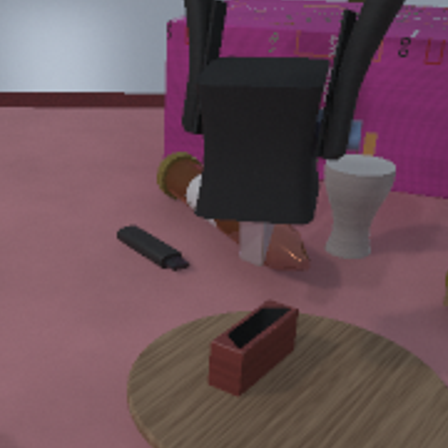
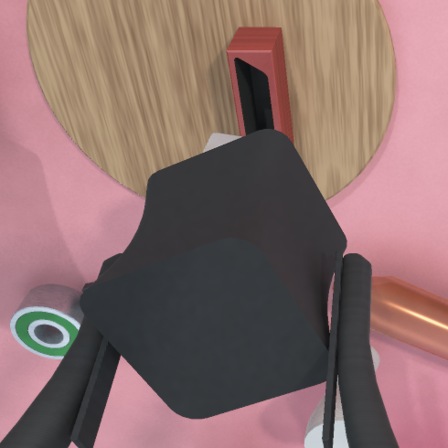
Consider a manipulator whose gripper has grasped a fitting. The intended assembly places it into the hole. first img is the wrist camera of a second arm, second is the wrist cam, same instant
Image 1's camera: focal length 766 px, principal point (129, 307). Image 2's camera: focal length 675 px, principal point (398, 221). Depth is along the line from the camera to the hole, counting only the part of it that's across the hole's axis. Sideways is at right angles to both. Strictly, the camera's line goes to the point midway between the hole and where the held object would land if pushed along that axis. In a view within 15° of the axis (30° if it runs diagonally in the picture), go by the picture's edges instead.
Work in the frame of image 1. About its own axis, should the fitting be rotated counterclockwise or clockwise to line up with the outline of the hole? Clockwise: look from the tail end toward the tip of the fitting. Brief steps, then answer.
Across its tip, its midline runs from (245, 243) to (268, 245)
Matched to the hole, that would run from (246, 241) to (267, 247)
So it's rolled about 23° counterclockwise
So: Clockwise
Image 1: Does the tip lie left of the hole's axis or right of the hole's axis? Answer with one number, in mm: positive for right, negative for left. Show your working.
Tip at (256, 244), hole at (256, 324)
Gap along the axis ≈ 23.8 mm
Pushed straight in, it lands at (250, 314)
Its miss has a component of 6.9 px left
Scale that way ≈ 3.28 px/mm
Offset = 6.9 / 3.28 = 2.1 mm
So: -2.1
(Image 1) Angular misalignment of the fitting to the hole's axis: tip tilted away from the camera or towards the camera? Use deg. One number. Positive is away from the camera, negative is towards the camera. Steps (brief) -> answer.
If it were straight, the fitting would be seen about 67° from end-on
It's seen about 65° from end-on
Its tail end leans 67 - 65 = 2° towards the camera, so its tip points away from the camera
So: 2
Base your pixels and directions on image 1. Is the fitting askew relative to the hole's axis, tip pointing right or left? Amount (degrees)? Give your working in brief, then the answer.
Tip at (256, 244)
50 mm back along its center line: (264, 72)
If it were straight, that would be at (272, 71)
The difference has a component of 7.7 px left
At about 3.81 px/mm, that's 7.7 / 3.81 = 2.0 mm
Its tail end leans asin(2.0 / 50) = 2° that way, so its tip points right
So: Right, 2°
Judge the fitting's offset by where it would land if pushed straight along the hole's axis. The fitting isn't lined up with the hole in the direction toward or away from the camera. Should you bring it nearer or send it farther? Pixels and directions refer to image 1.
Nearer
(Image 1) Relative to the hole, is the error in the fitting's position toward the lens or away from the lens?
Away from the lens
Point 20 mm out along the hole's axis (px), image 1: (262, 264)
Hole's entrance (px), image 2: (257, 115)
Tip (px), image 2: (261, 181)
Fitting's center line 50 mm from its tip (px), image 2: (213, 335)
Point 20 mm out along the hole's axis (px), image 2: (241, 156)
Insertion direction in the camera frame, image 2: [0.01, -0.60, 0.80]
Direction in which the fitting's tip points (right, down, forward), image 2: [-0.01, -0.56, 0.83]
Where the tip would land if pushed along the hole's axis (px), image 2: (277, 130)
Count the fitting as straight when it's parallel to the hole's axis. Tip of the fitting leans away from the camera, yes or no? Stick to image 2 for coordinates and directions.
Yes
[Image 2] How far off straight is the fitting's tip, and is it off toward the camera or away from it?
3°, away from the camera
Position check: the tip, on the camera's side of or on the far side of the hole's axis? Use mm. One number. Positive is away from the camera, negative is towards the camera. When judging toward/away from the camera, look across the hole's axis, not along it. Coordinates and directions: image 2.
2.0
